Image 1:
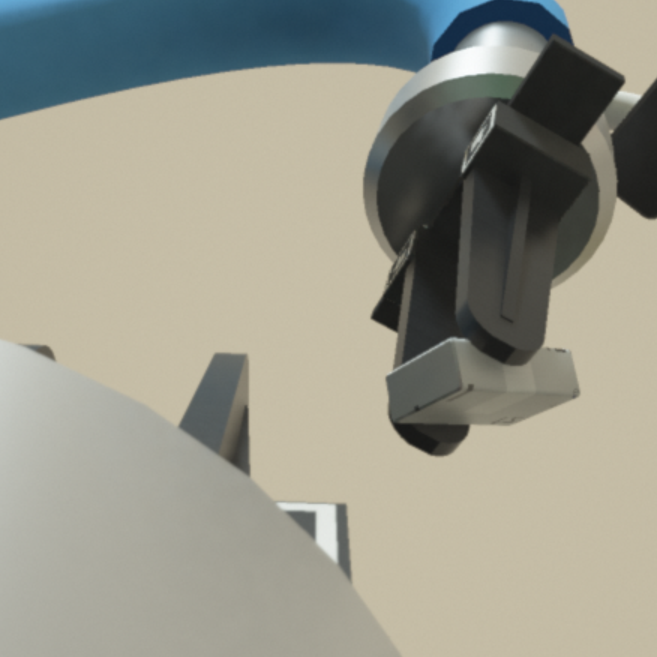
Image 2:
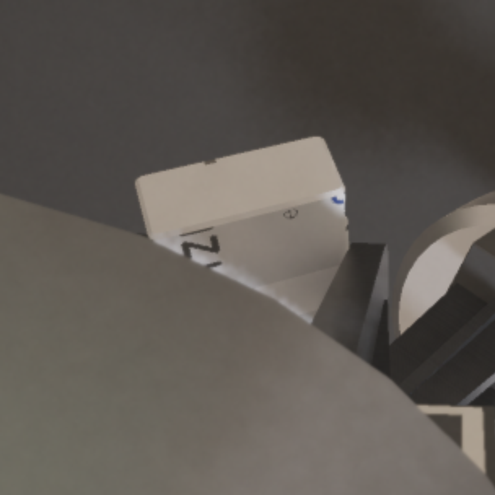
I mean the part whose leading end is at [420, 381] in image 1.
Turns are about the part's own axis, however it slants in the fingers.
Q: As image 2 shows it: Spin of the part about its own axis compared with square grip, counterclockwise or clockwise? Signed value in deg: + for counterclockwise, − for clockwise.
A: 23

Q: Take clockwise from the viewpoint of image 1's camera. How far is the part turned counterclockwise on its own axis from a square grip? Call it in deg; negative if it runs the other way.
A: -23

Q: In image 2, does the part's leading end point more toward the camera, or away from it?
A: away

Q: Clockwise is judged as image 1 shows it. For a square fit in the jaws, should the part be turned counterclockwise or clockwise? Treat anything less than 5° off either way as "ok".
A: counterclockwise
